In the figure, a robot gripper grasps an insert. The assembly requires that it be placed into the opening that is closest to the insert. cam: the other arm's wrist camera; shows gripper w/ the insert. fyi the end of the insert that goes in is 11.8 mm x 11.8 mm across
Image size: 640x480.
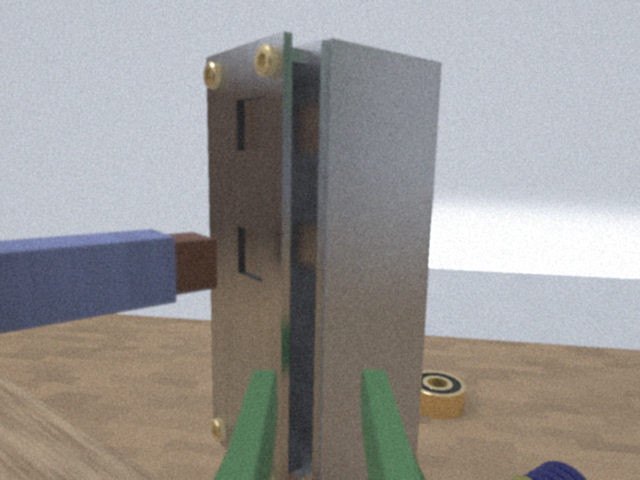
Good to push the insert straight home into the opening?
Yes. It's lined up and straight, so slide it straight in.
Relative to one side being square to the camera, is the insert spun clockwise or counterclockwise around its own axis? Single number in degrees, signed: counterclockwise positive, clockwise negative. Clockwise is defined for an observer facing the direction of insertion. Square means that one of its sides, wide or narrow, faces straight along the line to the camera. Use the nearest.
-14
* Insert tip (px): (206, 259)
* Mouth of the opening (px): (249, 253)
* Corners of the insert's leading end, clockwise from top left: (196, 232), (216, 239), (217, 286), (197, 276)
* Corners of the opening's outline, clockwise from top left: (237, 226), (262, 232), (262, 282), (237, 272)
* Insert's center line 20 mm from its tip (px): (119, 269)
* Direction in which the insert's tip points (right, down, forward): [0.78, -0.09, 0.61]
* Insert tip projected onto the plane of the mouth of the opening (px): (249, 253)
